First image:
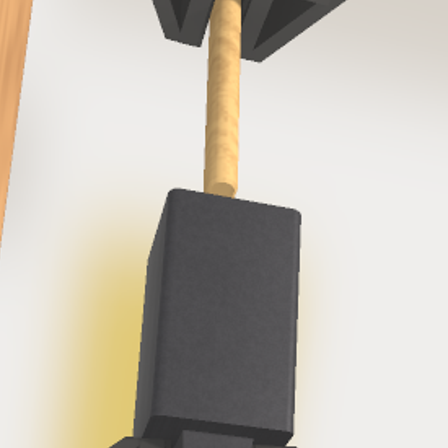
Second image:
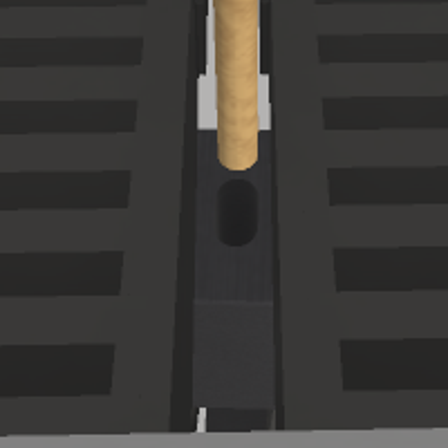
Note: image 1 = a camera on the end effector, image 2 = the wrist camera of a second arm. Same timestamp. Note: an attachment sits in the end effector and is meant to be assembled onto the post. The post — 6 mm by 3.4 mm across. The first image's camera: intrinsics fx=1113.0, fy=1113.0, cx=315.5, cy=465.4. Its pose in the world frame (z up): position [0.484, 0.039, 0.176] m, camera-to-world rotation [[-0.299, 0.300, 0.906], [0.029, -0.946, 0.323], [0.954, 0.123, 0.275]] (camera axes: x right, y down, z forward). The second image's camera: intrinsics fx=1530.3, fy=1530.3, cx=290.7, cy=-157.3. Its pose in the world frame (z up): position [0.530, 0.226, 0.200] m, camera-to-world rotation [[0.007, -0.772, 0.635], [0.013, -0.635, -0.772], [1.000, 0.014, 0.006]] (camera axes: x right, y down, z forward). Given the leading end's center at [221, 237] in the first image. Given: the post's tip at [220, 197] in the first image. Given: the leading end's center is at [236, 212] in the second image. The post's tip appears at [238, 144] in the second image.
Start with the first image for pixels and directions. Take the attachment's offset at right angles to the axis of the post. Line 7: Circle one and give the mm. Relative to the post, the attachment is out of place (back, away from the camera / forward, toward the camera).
Forward, toward the camera, 2.0 mm

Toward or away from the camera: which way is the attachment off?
Toward the camera

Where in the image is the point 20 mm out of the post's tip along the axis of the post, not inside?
[215, 345]

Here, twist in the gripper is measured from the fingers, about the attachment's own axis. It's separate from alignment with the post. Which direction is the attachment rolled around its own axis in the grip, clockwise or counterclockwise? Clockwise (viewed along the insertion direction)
clockwise

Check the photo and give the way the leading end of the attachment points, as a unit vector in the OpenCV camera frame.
[0.03, -0.95, 0.33]

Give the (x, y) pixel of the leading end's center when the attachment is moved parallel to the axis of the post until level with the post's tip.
[222, 185]

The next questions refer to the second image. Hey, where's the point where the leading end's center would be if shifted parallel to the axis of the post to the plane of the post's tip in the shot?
[235, 163]

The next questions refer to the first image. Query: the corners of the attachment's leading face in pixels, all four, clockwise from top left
[169, 184], [303, 208], [265, 281], [146, 262]

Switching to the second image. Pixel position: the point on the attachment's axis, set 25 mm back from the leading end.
[240, 325]

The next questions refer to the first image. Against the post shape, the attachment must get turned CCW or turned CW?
CW

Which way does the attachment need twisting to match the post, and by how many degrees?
Clockwise, 2°

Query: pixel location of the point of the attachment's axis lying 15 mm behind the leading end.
[213, 362]

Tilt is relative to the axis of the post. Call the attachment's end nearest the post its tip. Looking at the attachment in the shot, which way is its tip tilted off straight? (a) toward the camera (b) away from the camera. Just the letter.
a

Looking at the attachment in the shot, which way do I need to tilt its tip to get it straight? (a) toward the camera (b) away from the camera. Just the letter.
b

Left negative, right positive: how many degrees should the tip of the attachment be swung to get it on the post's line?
-2°

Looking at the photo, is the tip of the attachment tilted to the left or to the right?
To the right.

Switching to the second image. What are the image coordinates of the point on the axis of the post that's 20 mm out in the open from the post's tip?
[240, 272]

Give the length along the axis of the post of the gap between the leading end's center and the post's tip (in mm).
7.2

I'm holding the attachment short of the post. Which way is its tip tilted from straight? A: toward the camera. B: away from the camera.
A

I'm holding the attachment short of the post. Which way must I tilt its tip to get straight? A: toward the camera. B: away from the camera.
B
